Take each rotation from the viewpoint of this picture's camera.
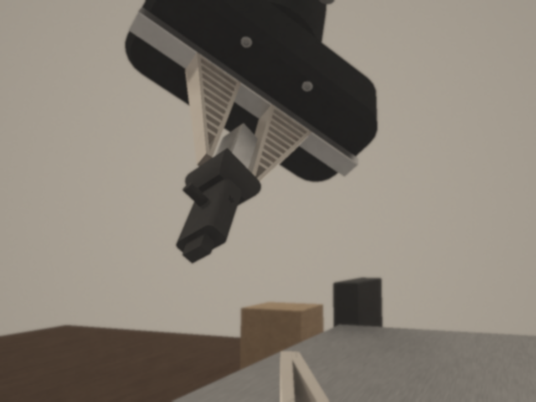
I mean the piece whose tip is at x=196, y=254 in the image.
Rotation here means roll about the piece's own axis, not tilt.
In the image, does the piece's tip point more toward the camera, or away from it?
toward
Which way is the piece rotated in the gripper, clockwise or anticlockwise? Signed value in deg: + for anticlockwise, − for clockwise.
-14
